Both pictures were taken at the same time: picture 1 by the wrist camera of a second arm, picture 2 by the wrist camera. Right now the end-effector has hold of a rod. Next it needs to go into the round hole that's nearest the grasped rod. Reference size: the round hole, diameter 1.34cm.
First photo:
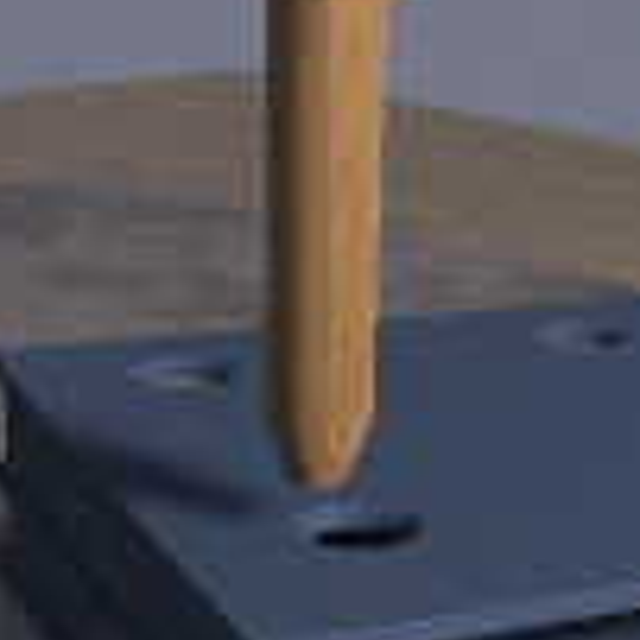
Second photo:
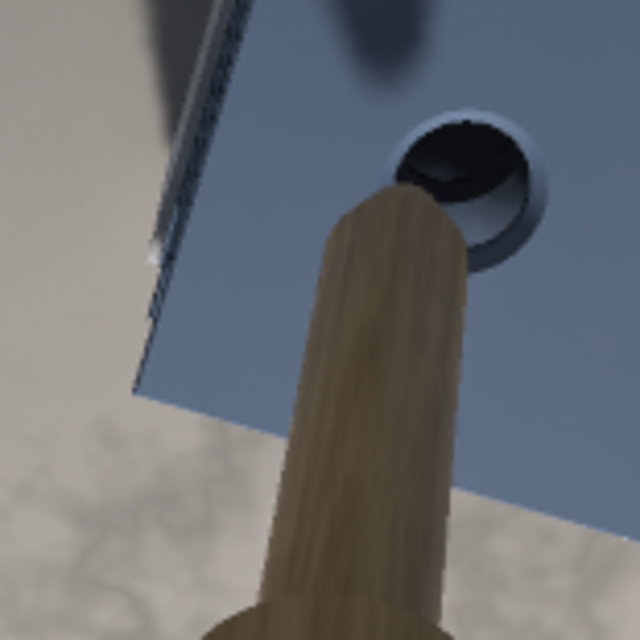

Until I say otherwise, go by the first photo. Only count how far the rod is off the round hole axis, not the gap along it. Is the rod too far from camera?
No

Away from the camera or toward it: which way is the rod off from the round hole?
toward

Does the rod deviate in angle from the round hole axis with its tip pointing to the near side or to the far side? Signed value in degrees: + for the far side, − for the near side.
8.1

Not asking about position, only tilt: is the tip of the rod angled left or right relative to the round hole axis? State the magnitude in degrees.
Left, 0.4 degrees

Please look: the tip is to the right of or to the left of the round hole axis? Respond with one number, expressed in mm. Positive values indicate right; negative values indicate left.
-5

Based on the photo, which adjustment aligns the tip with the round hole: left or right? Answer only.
Right

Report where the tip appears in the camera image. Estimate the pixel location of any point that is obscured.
(316, 474)

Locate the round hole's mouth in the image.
(357, 524)

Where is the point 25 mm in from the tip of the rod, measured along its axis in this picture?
(320, 290)

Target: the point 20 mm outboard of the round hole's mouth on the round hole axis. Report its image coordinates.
(361, 376)

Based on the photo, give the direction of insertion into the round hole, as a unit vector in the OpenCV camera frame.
[-0.08, 0.95, 0.30]

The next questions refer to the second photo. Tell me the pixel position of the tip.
(401, 219)

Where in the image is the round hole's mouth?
(462, 195)

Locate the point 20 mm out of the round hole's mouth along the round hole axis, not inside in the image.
(473, 281)

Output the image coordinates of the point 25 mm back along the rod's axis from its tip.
(381, 368)

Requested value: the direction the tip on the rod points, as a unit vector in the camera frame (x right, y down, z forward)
[0.16, -0.71, 0.69]

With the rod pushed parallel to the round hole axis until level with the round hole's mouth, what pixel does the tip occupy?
(399, 187)

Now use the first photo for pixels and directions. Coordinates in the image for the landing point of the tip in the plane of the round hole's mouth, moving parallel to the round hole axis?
(316, 534)

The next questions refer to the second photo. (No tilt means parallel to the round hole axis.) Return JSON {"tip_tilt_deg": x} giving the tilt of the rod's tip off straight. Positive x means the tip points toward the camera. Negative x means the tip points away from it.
{"tip_tilt_deg": 5.7}

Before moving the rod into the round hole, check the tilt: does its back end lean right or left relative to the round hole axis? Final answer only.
Left

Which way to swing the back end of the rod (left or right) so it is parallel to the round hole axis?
Right
